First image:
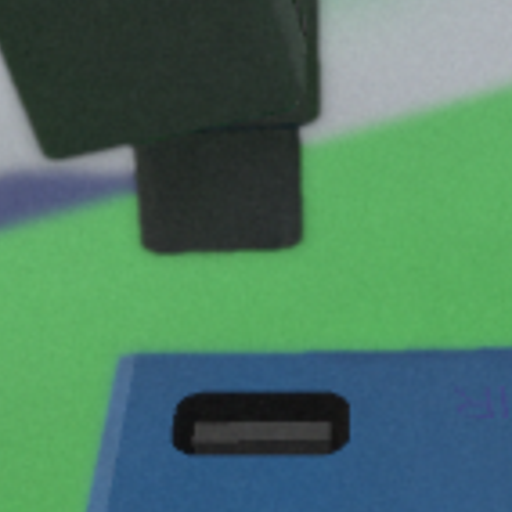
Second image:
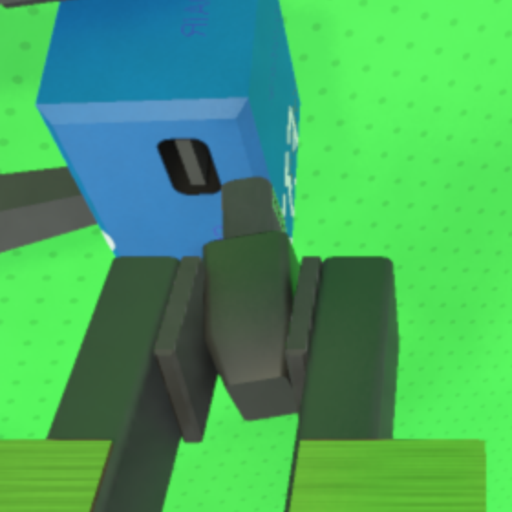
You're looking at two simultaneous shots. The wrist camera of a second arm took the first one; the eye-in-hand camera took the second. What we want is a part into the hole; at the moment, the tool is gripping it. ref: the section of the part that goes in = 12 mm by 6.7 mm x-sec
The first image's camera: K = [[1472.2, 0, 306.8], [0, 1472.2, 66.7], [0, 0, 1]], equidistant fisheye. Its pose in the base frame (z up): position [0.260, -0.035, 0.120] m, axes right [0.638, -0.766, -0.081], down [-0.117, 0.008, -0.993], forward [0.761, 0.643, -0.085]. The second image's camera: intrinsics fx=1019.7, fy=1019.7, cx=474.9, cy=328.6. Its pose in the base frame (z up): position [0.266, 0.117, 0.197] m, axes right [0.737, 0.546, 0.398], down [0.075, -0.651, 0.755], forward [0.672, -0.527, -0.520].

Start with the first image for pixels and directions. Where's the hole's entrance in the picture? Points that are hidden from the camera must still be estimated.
(261,422)

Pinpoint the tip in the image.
(222,234)

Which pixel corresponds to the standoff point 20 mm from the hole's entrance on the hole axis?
(245,178)

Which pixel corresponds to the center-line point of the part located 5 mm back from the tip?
(219,171)

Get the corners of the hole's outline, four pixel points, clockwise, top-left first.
(177,391), (350,390), (350,455), (167,456)

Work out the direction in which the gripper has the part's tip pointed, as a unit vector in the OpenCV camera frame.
[0.03, 0.94, 0.34]

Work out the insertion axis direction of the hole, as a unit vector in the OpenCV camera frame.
[0.03, 0.90, 0.44]

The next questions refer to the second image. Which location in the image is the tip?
(254,204)

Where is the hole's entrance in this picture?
(190,167)

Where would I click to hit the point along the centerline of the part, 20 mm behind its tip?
(260,329)

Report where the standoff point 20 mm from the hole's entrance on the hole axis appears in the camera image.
(175,284)

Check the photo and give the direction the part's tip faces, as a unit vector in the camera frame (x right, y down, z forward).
[-0.15, -0.85, 0.51]

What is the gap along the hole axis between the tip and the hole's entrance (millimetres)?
9

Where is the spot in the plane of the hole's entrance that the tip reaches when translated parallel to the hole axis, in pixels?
(258,152)

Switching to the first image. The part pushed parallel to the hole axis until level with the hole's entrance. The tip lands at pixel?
(230,337)

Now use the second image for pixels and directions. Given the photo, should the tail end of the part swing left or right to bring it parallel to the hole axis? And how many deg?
6° left

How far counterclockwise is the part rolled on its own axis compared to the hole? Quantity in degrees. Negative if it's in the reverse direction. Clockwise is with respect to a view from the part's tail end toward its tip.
4

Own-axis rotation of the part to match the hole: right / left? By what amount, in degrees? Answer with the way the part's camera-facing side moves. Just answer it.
4° right

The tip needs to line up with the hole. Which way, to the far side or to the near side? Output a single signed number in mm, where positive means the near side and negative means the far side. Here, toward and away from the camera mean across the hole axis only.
-6

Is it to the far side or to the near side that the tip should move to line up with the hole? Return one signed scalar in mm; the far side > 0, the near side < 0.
6

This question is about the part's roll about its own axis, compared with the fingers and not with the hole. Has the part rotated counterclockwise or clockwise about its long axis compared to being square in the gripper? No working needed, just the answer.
counterclockwise

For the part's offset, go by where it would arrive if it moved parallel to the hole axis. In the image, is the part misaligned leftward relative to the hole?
No

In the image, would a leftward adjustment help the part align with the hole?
Yes

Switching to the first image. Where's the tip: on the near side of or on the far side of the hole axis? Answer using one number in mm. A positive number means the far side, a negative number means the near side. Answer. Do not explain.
10

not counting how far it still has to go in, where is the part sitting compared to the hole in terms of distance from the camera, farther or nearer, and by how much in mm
farther, 10 mm
